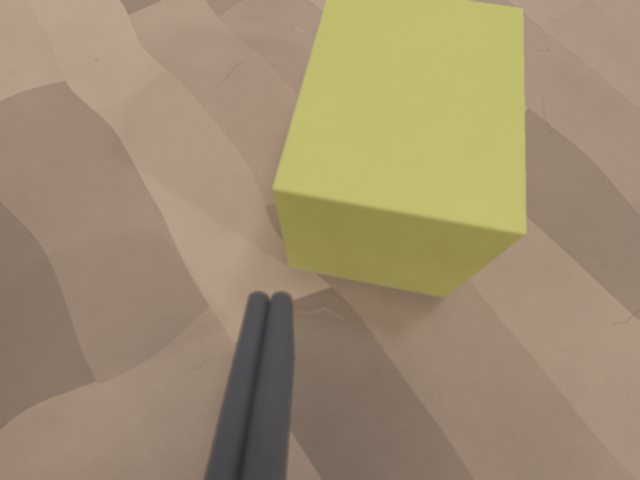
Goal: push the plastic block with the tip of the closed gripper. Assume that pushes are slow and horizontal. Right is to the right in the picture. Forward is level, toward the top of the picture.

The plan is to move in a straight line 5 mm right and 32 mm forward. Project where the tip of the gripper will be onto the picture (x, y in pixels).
(297, 202)

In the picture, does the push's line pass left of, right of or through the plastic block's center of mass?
Left of it

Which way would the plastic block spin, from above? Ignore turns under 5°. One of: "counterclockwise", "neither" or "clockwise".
clockwise

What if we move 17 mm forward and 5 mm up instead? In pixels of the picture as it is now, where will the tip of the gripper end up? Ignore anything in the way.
(274, 253)

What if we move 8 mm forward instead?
(274, 293)
